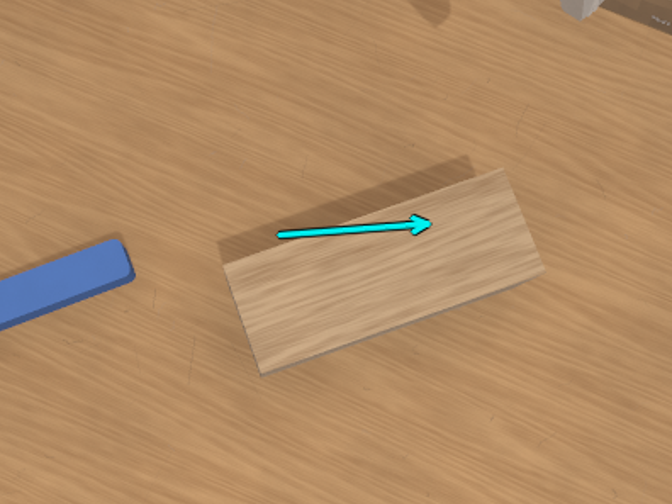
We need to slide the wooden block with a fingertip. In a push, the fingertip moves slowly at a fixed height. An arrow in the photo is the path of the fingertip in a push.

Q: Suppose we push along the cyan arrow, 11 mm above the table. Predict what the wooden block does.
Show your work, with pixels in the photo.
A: The push goes from (279, 234) to (427, 223).
In the photo, it goes mostly right.
The center of mass is at (376, 277). Projected to the push's height, it's at (372, 281).
The push's line passes above the center of mass.
Pushing right, above the center of mass, turns it clockwise.
Answer: It slides, and turns clockwise by about 5° (seen from above).
